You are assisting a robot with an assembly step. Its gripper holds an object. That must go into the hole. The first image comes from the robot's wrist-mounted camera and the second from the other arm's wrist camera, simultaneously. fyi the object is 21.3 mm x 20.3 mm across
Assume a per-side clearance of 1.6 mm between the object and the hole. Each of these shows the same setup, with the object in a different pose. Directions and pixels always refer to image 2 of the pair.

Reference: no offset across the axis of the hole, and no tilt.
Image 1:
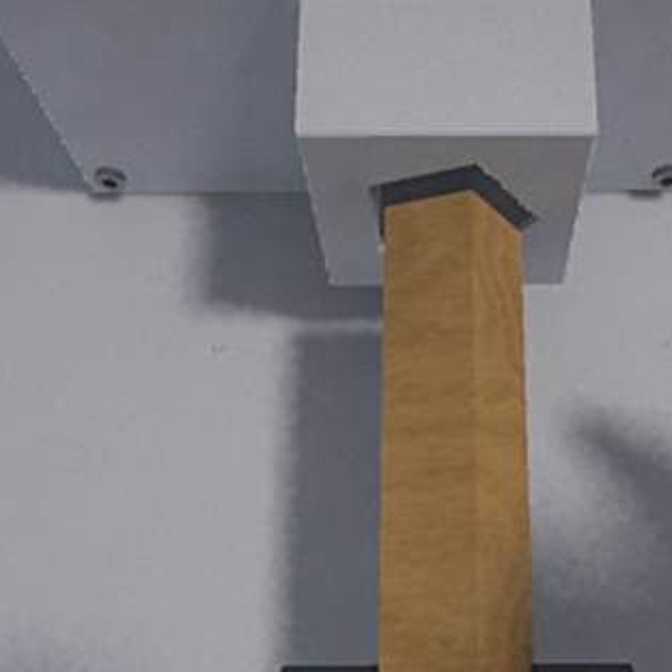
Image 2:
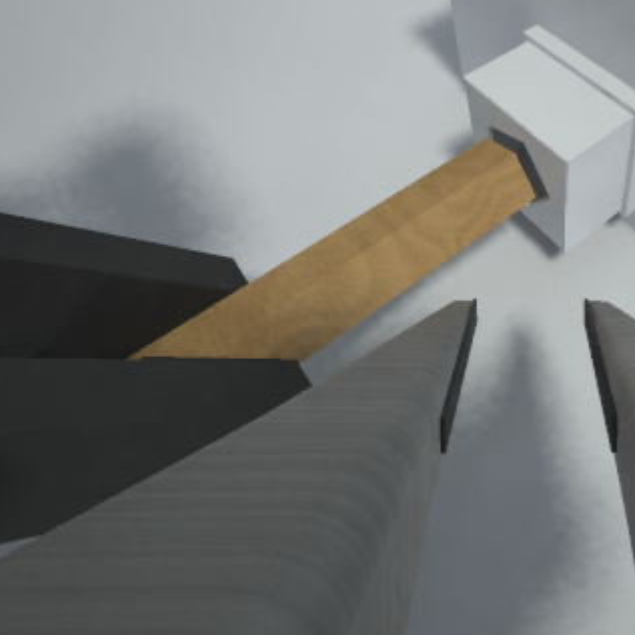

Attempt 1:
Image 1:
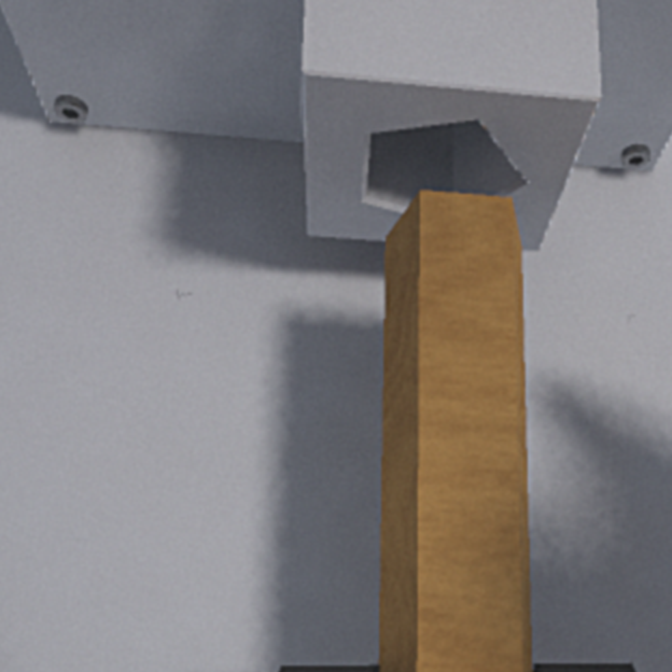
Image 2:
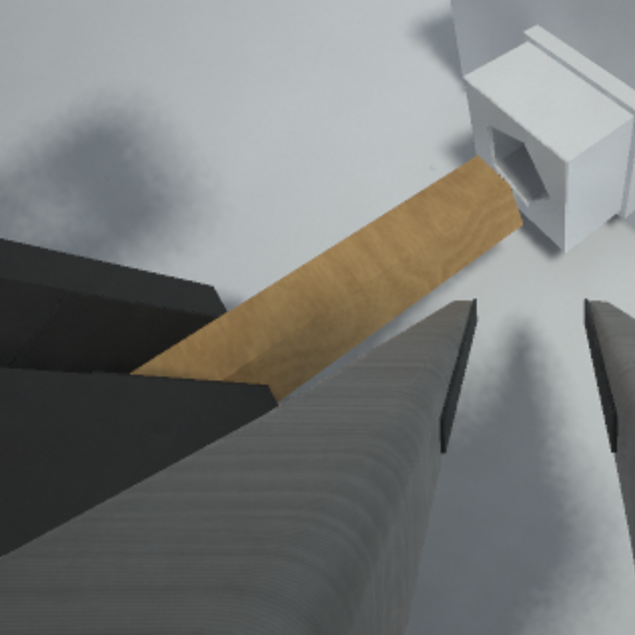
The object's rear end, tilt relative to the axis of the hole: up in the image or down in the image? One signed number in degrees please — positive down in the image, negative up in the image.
0
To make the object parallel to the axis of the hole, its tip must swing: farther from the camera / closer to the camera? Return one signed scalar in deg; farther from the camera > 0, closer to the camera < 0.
0
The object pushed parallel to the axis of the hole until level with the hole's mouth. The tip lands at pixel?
x=522, y=174

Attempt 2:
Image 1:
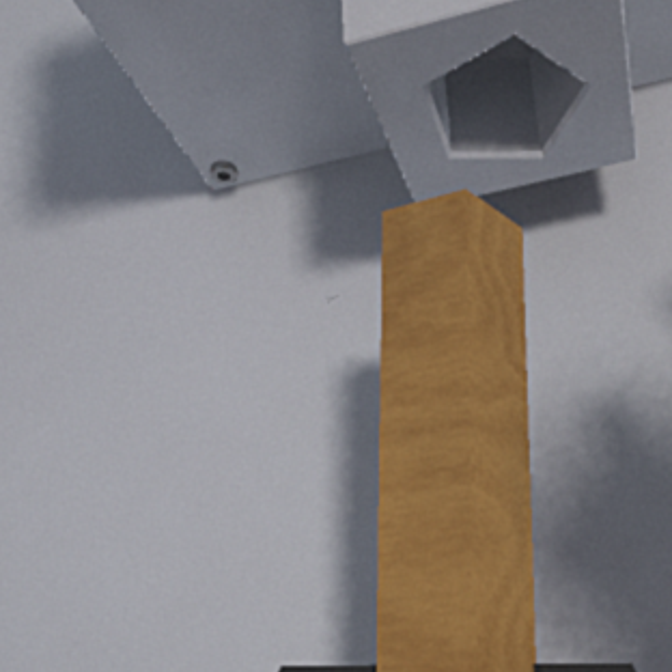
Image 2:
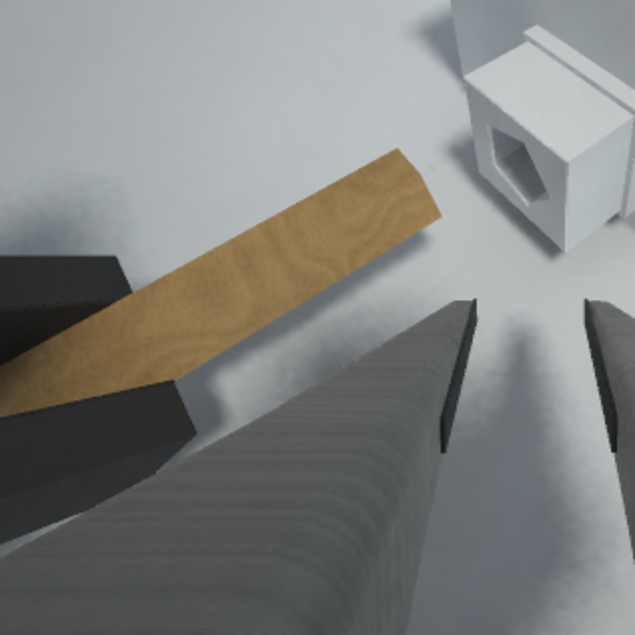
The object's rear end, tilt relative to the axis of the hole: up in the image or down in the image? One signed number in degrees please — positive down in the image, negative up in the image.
-2
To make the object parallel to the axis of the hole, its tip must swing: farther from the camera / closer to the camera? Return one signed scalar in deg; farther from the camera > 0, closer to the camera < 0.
6
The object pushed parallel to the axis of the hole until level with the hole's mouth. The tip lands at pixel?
x=491, y=140
